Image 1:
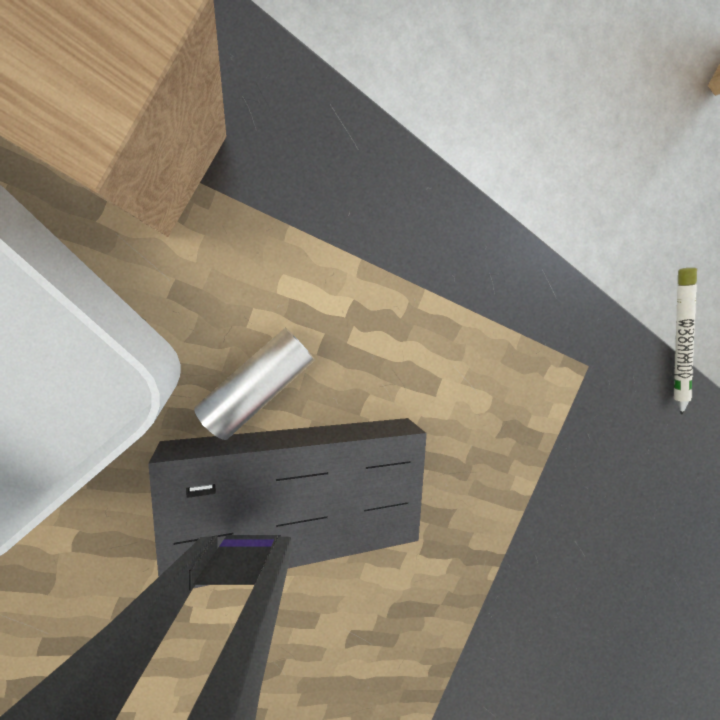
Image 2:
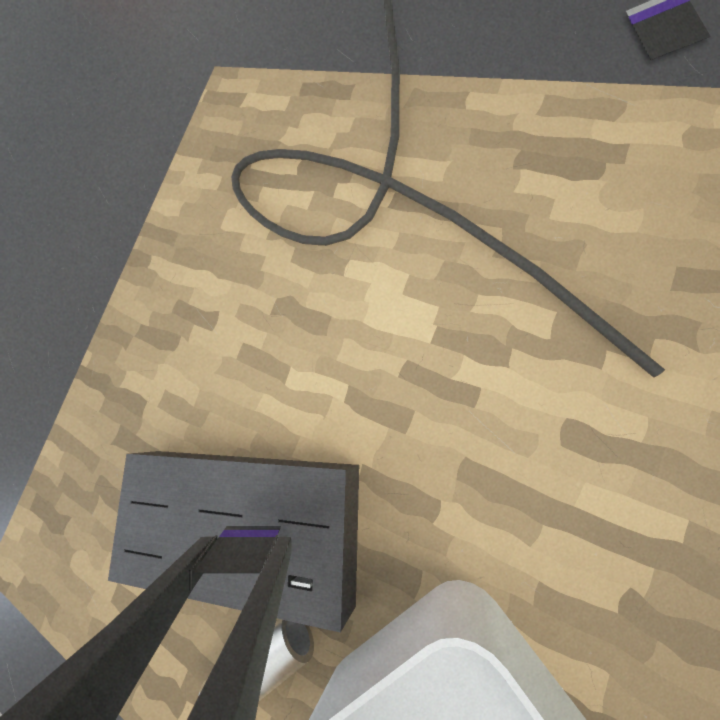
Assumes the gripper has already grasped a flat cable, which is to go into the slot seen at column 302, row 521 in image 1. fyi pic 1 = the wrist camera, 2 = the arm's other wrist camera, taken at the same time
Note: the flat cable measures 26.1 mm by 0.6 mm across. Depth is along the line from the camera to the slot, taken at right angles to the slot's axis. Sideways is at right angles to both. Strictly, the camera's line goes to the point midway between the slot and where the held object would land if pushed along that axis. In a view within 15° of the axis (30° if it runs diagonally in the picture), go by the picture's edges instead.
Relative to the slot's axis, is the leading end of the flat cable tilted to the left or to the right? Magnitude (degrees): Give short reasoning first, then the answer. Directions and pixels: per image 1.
Leading end at [253, 535]
30 mm back along its center line: [232, 575]
If it were straight, that would be at [256, 586]
The difference has a component of 22.3 px to the left
At about 2.72 px/mm, that's 22.3 / 2.72 = 8.2 mm
Its rear end leans asin(8.2 / 30) = 16° that way, so its leading end points to the right
Final answer: 16 deg right
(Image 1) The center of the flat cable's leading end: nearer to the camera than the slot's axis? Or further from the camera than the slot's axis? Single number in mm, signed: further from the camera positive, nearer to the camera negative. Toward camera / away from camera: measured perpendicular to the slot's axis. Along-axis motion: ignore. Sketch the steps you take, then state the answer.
Image 1: leading end at [253, 535], slot at [302, 521]
Image 2: leading end at [253, 526], slot at [220, 513]
Let g be the gap along the axis, d the offset away from image 1's camera, and s the offset to the right in image 1
s ≈ -24.2 mm
In image 1 it looks -1.9 mm out along the axis: 0.61 g + 0.79 d + 0.08 s = -1.9
In image 2 it looks -13.3 mm out along the axis: 0.62 g - 0.2 d + 0.76 s = -13.3
Solving: g = 6.6 mm, d = -5.0 mm
Final answer: -5.0
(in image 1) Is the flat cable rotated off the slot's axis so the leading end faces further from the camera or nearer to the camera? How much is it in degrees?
14 deg further
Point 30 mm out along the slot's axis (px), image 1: [313, 565]
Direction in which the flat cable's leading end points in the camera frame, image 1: [0.00, 0.00, 1.00]
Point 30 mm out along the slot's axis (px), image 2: [175, 529]
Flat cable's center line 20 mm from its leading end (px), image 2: [240, 549]
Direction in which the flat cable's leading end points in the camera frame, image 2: [0.00, 0.00, 1.00]
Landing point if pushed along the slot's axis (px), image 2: [261, 523]
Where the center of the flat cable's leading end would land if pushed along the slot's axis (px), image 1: [253, 526]
